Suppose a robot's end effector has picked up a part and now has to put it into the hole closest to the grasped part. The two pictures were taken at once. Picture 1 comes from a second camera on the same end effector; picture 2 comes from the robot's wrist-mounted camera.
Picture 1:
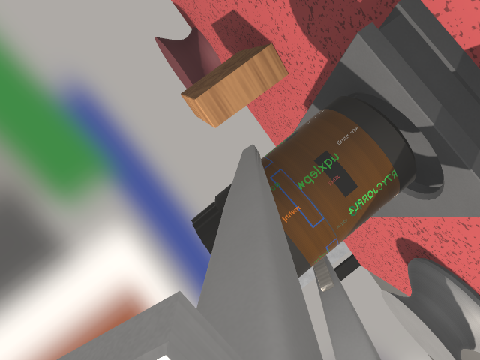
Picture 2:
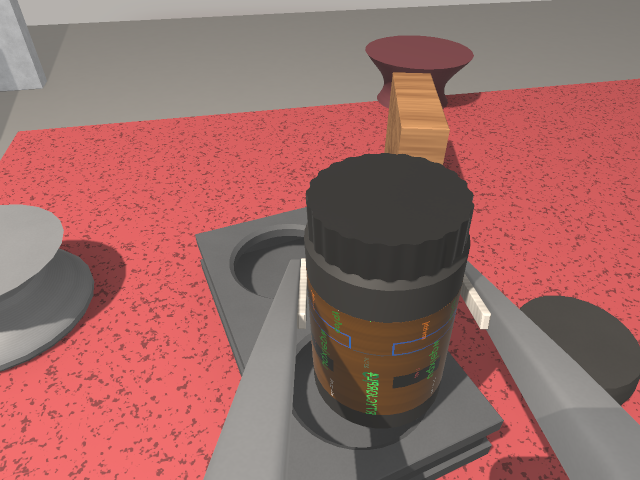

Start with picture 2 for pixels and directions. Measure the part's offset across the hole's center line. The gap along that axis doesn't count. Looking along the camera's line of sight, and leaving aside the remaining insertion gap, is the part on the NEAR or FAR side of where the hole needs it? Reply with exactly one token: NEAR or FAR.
FAR
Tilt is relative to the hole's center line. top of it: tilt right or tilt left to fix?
right
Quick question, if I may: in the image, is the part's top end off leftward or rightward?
It is off 2° leftward.
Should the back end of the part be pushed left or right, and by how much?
Right, 2°
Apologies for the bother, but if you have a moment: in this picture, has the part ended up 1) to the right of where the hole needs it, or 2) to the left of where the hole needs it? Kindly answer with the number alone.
1
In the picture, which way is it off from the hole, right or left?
right
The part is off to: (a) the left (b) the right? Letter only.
b
